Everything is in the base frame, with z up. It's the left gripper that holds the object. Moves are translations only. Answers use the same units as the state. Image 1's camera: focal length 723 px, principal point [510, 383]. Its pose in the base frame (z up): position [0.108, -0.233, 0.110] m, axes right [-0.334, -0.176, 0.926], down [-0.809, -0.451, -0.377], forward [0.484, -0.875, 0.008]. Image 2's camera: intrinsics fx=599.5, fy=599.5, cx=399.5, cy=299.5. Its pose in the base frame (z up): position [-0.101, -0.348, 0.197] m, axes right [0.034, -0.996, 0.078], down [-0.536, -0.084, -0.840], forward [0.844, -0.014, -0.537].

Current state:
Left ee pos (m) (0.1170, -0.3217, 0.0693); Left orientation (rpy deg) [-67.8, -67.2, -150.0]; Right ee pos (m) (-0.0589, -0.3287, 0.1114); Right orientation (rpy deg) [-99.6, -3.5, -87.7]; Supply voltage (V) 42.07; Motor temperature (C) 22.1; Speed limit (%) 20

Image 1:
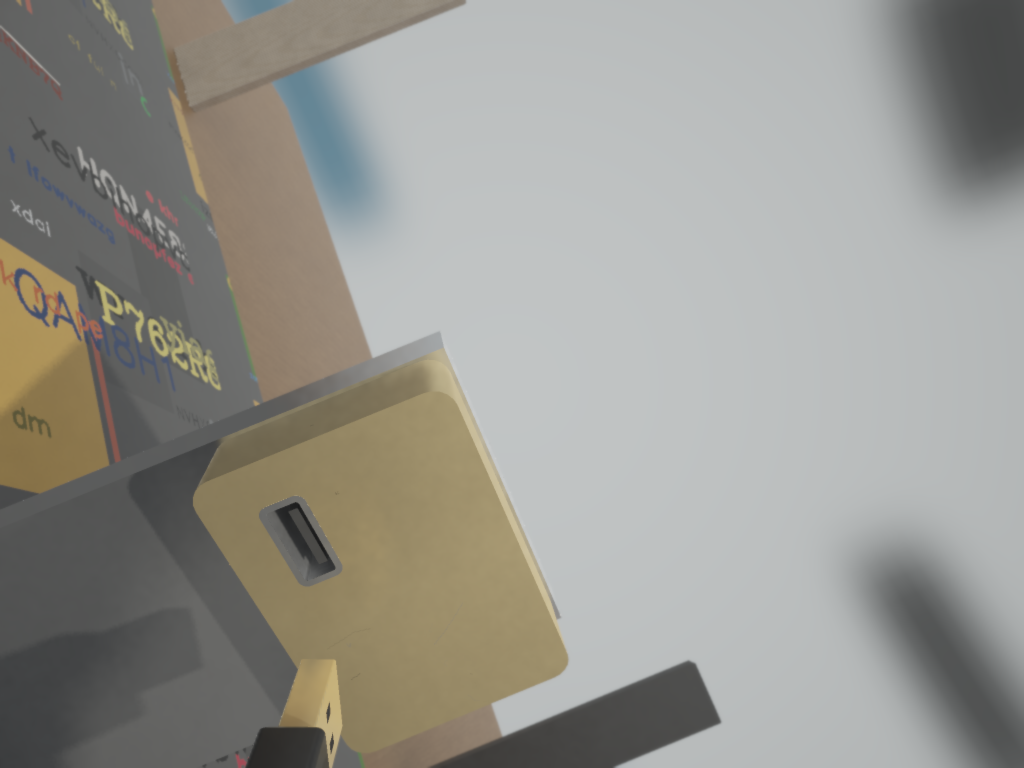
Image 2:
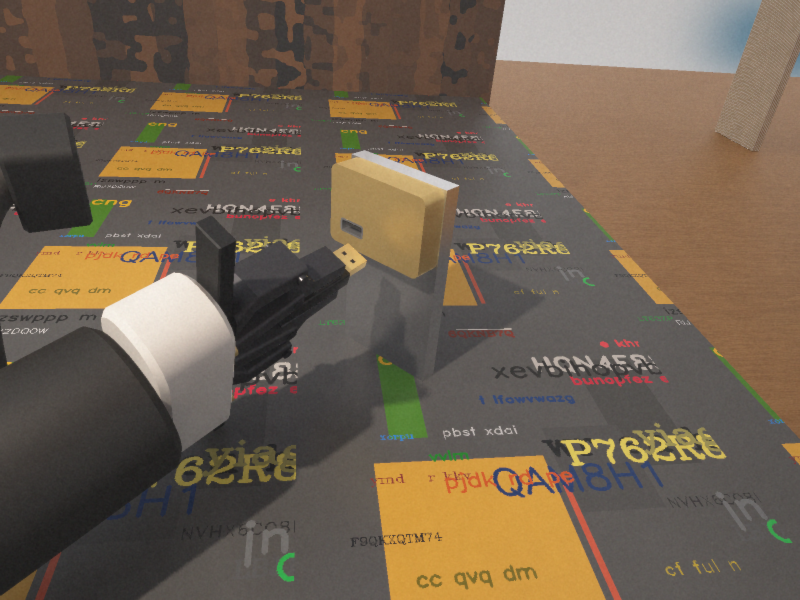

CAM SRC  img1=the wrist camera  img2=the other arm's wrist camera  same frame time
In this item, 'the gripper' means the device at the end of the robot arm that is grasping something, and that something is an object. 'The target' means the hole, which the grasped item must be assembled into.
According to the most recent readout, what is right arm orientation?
[-99.6, -3.5, -87.7]

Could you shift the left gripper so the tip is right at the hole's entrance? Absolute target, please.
(0.1363, -0.3173, 0.0724)
